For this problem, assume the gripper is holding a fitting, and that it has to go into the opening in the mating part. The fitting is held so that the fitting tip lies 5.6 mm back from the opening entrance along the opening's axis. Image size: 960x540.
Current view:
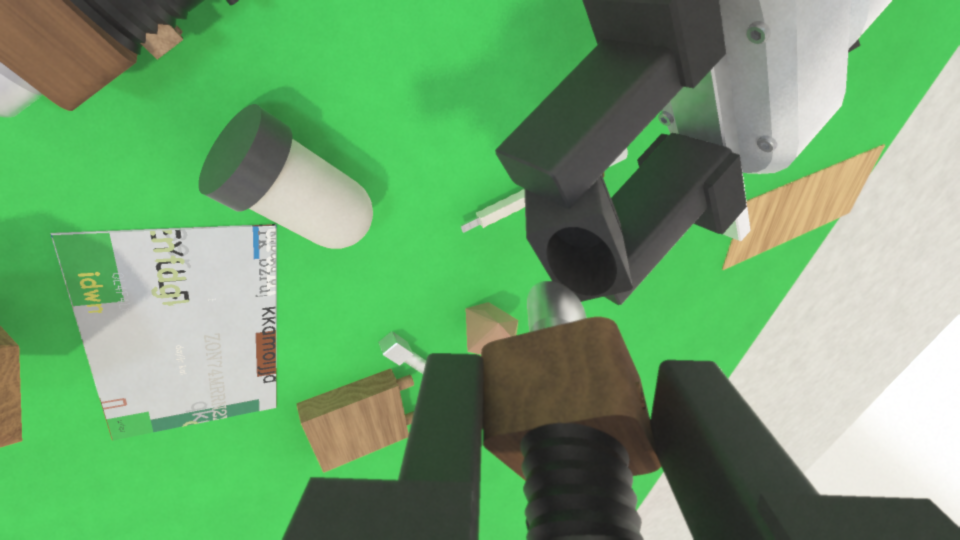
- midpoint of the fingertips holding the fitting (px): (567, 397)
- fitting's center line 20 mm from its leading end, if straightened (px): (562, 383)
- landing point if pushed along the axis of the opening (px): (555, 290)
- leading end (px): (556, 308)
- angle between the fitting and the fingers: 30.1°
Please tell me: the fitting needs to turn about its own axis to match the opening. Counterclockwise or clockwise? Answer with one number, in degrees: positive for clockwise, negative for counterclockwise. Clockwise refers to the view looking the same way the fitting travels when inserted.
-1.4
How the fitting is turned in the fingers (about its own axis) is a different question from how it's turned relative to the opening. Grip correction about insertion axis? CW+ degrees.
+24.5°
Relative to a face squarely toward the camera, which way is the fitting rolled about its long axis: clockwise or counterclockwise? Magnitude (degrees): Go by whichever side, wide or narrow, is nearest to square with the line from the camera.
13.3° counterclockwise
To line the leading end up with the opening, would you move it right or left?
right
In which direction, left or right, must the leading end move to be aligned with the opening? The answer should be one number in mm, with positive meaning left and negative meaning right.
-7.2
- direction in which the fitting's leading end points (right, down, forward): [-0.01, -0.77, 0.64]
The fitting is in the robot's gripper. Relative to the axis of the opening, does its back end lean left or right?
right
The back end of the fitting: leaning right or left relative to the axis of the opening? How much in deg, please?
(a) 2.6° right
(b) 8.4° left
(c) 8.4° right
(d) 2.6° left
a
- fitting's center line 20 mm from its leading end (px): (566, 382)
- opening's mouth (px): (582, 264)
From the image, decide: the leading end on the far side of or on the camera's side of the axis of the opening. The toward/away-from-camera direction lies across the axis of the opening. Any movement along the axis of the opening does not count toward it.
far side
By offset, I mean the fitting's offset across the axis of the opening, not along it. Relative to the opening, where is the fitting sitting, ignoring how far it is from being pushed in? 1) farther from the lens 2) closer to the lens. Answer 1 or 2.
1
